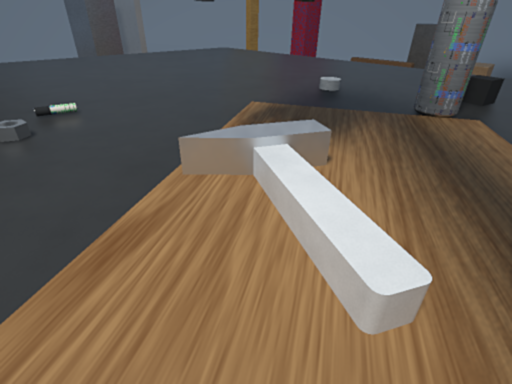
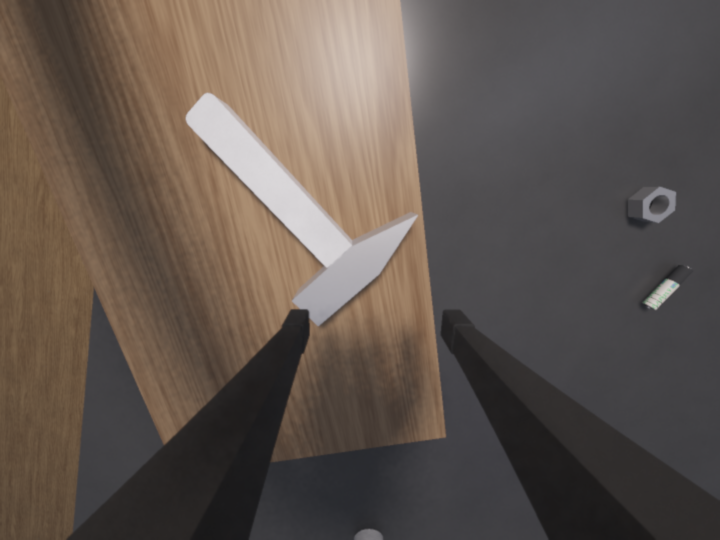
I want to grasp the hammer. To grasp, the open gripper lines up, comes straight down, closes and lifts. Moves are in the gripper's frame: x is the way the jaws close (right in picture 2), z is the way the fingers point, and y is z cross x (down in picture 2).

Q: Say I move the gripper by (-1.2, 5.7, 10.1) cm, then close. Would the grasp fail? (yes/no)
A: yes
